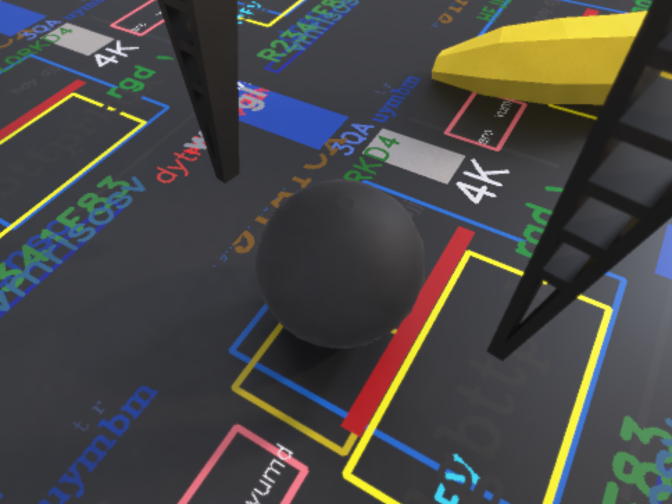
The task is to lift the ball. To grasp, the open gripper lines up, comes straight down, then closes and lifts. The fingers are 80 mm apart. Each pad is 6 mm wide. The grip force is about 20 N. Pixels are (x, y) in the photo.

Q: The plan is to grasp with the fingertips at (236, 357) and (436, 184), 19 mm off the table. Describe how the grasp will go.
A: It's held firmly, and lifts cleanly.
